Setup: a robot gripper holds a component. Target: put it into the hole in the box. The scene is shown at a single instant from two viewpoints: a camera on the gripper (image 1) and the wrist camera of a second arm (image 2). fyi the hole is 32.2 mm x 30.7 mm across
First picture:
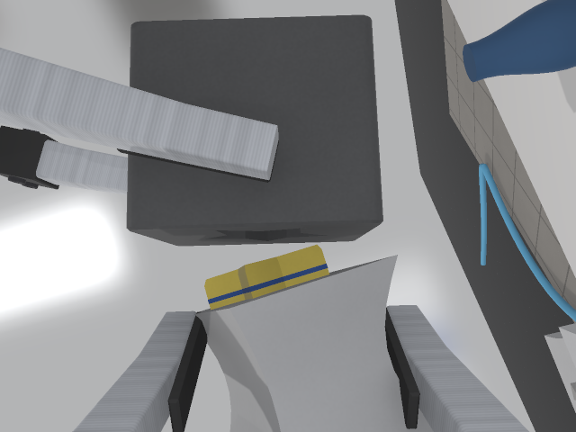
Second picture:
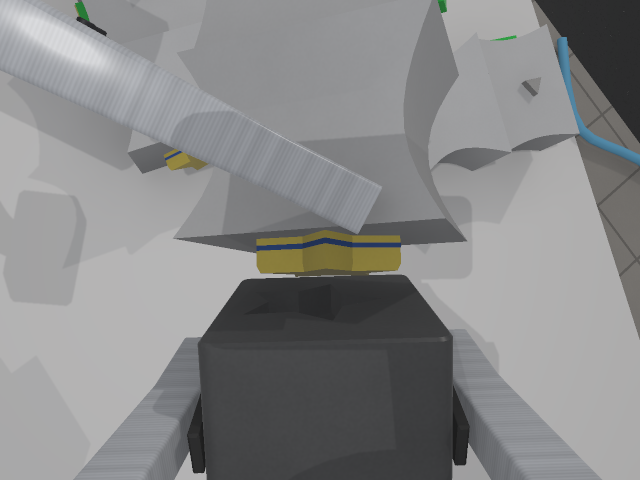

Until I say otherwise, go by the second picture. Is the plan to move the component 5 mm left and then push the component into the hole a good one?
Not yet. Swing the component's rear end 15.2° toward the camera, pivoting on its tip. Turn it 21.0° counterclockwise, as seen from its rear end. Then make that move, and guide it straight in.
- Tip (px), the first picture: (265, 261)
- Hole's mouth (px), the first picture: (264, 235)
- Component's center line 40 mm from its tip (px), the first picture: (311, 418)
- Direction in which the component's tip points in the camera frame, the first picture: [-0.29, -0.95, 0.12]
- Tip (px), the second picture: (329, 273)
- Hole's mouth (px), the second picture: (308, 300)
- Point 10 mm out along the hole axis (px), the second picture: (307, 257)
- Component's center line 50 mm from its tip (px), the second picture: (325, 65)
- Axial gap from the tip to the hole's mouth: 6 mm
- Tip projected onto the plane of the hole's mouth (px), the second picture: (330, 300)
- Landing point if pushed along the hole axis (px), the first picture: (265, 237)
